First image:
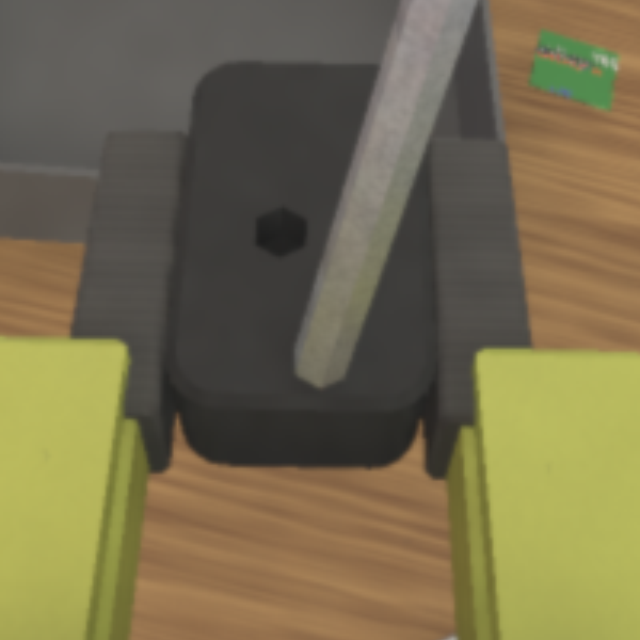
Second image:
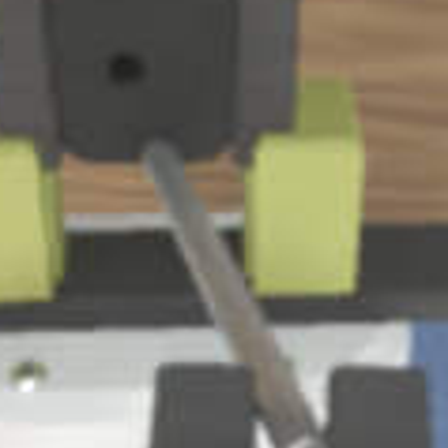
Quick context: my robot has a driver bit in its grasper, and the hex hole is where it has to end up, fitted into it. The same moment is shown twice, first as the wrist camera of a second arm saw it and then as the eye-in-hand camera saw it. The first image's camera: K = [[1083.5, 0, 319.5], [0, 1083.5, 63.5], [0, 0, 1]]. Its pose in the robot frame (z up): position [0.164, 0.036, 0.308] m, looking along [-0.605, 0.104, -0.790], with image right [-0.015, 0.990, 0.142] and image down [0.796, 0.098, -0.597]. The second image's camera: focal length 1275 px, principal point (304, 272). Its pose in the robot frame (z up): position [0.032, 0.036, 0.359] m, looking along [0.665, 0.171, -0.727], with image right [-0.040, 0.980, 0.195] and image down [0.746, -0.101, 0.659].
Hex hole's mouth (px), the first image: (281, 231)
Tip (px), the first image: (318, 366)
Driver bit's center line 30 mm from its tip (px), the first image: (414, 72)
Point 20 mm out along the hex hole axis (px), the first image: (279, 99)
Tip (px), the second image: (157, 154)
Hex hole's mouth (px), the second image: (125, 69)
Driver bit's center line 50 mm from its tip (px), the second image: (243, 329)
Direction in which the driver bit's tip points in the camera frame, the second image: [-0.26, -0.41, 0.87]
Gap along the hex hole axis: 1 mm
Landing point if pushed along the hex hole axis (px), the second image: (157, 150)
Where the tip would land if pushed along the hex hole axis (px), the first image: (317, 371)
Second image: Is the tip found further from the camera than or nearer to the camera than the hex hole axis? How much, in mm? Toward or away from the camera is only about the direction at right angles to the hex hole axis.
Further, 12 mm
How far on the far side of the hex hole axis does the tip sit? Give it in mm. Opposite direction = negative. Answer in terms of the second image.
12
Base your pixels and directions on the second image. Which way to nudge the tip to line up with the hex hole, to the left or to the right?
Left
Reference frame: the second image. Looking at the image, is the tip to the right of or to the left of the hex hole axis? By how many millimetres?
Right, 4 mm
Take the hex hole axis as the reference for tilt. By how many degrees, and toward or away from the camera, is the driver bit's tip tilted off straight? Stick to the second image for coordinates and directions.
17 degrees, away from the camera.
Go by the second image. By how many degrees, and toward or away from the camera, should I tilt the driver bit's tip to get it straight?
17 degrees, toward the camera.
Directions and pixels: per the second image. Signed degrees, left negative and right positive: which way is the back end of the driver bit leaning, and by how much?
+9°
